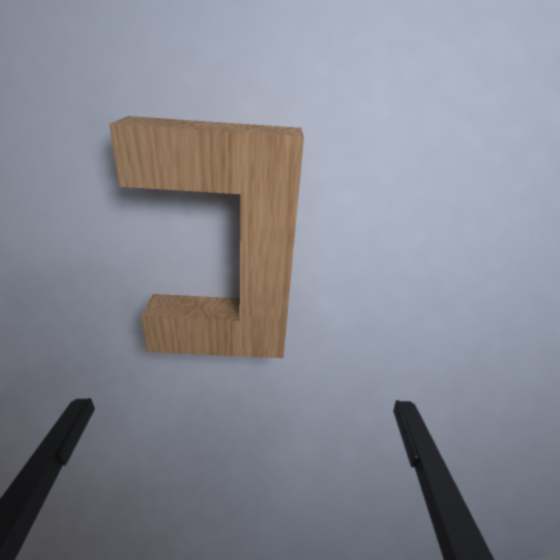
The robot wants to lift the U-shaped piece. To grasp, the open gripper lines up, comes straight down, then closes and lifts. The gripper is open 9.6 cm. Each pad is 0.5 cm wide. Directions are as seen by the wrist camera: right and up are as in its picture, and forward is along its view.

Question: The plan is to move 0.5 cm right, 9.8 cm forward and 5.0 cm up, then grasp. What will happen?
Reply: It's held firmly, and lifts cleanly.
